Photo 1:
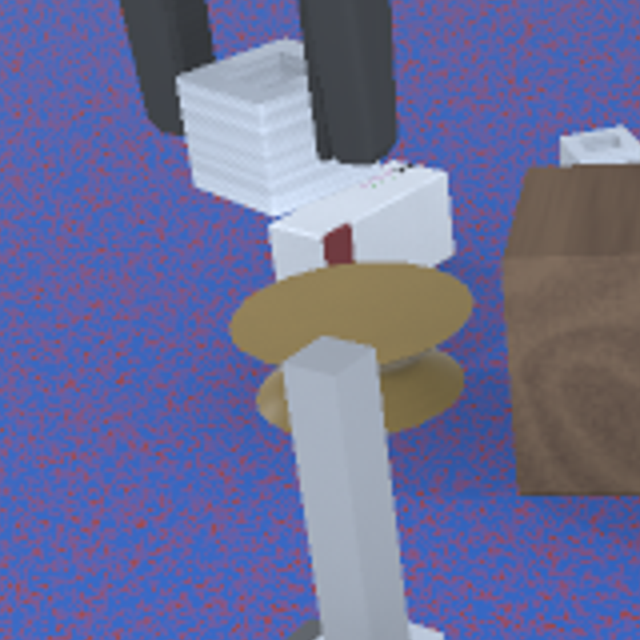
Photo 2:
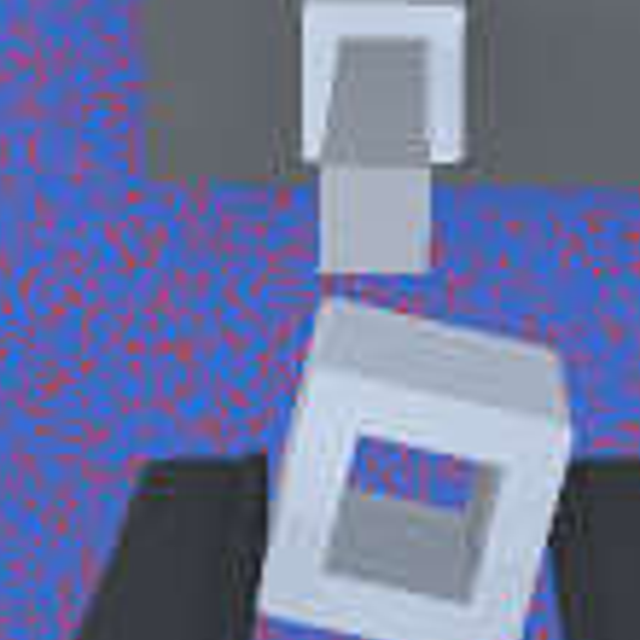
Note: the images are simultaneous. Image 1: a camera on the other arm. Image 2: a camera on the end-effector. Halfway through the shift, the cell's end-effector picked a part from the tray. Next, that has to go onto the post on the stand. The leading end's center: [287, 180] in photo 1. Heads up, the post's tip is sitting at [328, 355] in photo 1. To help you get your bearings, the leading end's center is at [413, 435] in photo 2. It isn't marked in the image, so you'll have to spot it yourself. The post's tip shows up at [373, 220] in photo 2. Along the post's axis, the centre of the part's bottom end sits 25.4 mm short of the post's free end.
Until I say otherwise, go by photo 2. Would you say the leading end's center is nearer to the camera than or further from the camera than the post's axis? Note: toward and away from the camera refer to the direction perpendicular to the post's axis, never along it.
further

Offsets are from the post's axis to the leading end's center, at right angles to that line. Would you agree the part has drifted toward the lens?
No
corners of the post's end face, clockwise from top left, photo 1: [281, 363], [322, 335], [375, 347], [334, 376]
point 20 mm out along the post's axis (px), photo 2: [368, 310]

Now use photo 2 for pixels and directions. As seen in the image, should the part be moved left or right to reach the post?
Left
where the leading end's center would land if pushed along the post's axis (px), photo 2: [413, 302]
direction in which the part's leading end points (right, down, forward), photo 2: [0.00, -0.17, 0.99]
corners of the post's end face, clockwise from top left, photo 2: [318, 166], [429, 167], [428, 274], [318, 273]

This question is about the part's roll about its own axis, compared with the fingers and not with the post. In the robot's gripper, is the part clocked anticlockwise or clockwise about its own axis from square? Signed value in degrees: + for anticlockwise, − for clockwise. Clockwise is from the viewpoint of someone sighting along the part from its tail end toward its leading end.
-14

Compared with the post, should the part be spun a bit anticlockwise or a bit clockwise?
anticlockwise
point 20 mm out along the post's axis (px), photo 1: [307, 201]
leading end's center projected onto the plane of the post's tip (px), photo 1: [316, 382]

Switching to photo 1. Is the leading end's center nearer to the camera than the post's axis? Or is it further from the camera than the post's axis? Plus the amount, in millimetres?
nearer, 6.8 mm

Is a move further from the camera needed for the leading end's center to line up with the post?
yes
